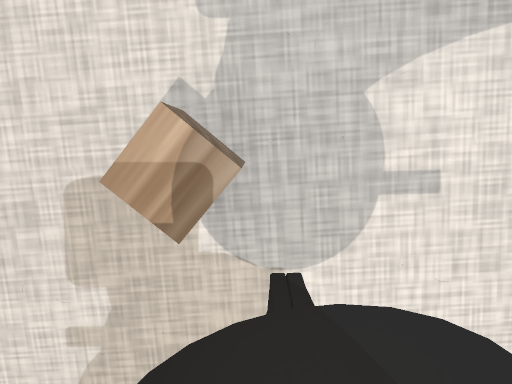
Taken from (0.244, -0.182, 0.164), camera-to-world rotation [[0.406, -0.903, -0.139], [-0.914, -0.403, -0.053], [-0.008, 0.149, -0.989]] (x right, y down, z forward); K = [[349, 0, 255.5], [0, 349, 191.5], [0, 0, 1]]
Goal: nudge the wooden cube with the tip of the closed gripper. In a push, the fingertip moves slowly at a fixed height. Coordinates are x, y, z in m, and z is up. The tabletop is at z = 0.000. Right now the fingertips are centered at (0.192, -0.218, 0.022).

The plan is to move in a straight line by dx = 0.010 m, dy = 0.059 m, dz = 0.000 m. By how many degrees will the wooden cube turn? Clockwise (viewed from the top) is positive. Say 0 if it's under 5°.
36
